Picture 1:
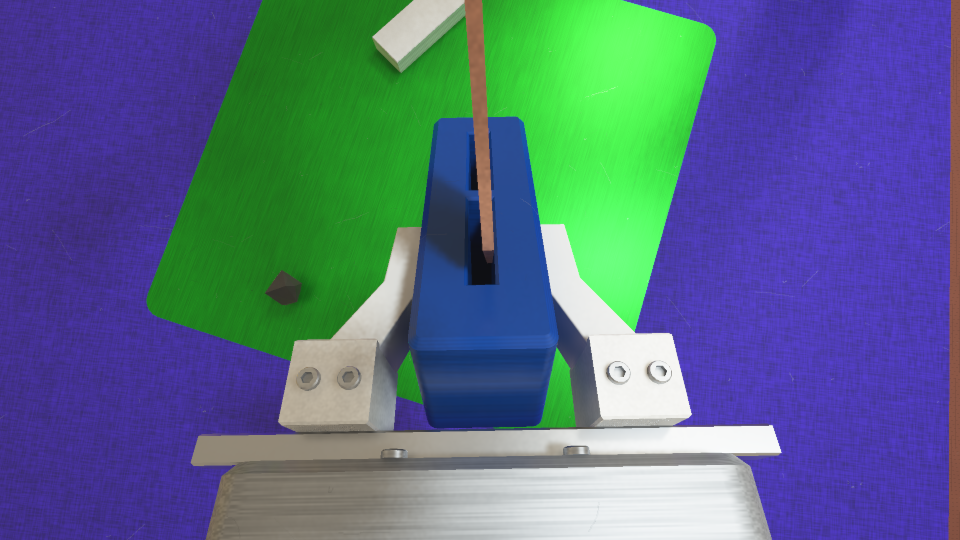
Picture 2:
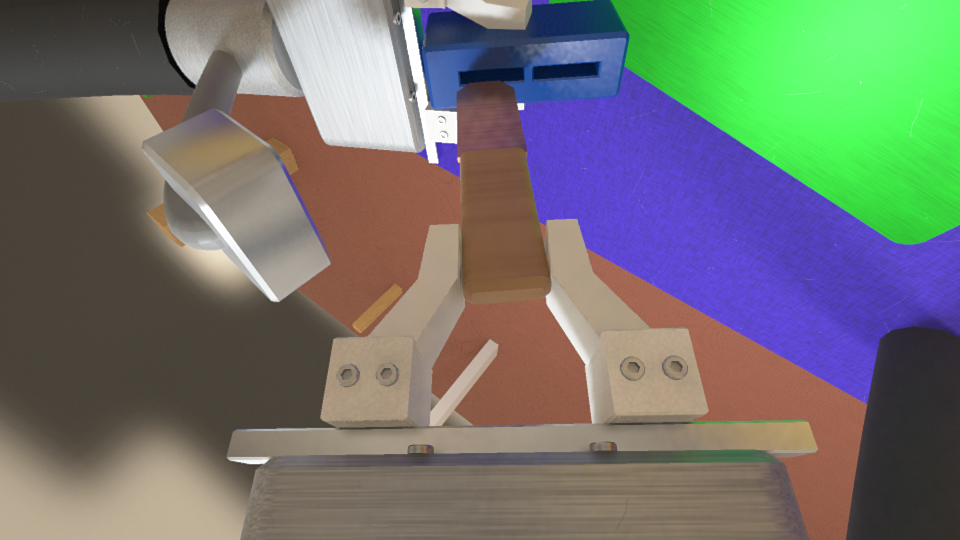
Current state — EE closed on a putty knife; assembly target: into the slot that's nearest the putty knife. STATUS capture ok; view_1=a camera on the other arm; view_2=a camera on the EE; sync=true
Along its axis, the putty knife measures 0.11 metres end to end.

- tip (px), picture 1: [488, 242]
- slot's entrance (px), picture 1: [480, 236]
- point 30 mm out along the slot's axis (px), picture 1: [477, 97]
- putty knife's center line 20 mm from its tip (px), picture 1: [483, 153]
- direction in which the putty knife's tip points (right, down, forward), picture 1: [0.06, 0.70, 0.71]
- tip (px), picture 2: [484, 83]
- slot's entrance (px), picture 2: [492, 76]
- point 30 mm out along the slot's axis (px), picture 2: [494, 117]
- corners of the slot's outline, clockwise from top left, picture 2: [459, 72], [524, 67], [524, 81], [460, 85]
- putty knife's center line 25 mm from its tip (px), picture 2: [487, 114]
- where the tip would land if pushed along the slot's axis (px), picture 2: [484, 81]
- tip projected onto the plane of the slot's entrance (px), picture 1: [488, 247]
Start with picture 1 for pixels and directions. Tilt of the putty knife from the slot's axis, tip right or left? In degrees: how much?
2° right
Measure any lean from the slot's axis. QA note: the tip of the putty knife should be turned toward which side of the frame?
Left
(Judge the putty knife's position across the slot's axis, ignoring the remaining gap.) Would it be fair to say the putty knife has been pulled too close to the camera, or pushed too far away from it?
pulled
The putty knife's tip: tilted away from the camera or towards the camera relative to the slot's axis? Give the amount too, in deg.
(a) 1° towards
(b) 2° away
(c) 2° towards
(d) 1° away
c
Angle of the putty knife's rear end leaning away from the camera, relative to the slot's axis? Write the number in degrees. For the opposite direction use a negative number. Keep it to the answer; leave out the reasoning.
2
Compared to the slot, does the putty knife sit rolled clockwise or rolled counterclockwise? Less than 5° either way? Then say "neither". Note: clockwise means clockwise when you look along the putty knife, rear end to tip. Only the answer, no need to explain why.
neither
